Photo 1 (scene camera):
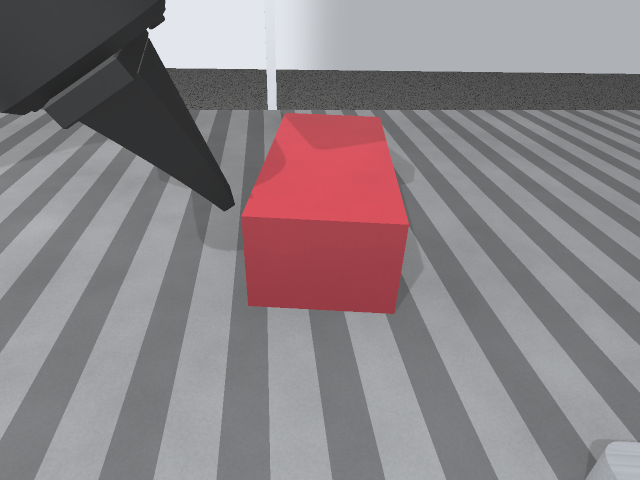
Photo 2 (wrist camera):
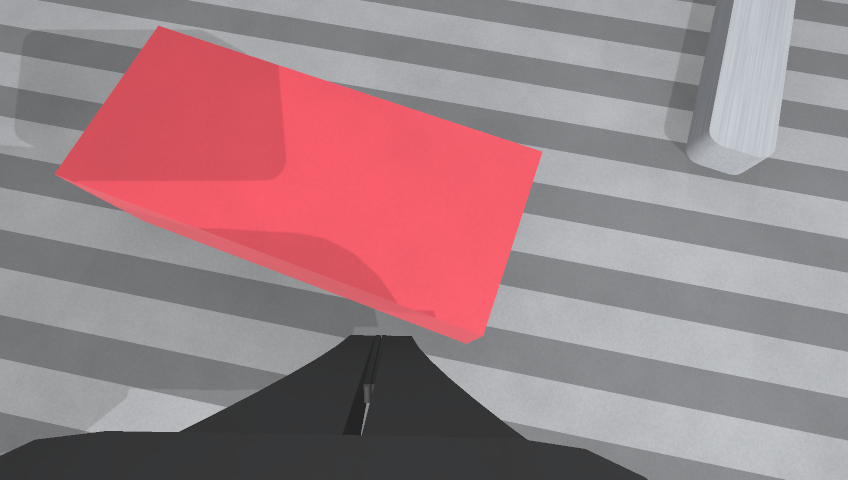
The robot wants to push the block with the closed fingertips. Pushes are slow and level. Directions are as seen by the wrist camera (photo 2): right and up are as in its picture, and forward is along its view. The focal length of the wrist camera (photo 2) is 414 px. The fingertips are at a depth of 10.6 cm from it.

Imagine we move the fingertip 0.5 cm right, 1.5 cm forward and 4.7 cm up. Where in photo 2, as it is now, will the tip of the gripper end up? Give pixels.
[404, 167]

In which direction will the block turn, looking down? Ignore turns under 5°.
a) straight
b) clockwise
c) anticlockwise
c

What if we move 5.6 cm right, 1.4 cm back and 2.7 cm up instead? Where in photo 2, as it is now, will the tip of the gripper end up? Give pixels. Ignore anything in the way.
[626, 238]
